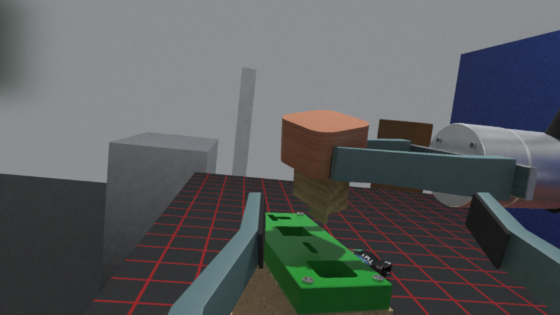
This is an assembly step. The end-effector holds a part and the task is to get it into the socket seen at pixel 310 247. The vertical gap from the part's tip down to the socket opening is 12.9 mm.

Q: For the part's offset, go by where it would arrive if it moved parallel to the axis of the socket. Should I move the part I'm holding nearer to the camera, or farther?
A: I should move it nearer.
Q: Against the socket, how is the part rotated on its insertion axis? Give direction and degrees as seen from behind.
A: Anticlockwise 18°
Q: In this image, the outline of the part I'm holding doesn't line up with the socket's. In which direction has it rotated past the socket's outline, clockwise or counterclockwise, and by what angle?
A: Counterclockwise, 18°.
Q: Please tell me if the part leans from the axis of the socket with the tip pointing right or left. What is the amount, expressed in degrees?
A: right, 3°
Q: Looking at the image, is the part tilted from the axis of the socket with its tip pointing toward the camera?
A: no
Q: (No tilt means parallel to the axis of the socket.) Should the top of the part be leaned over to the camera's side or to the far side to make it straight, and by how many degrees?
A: To the far side, 14 degrees.
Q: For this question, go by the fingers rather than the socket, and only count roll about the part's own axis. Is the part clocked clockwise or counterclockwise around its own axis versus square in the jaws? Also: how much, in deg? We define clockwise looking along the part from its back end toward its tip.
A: counterclockwise, 17°
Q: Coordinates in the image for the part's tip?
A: (317, 218)
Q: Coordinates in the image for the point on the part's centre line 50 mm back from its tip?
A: (322, 148)
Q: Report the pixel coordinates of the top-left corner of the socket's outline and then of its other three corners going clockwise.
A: (301, 242), (308, 242), (319, 253), (312, 253)
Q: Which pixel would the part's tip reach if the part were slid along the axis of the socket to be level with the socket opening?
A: (315, 236)
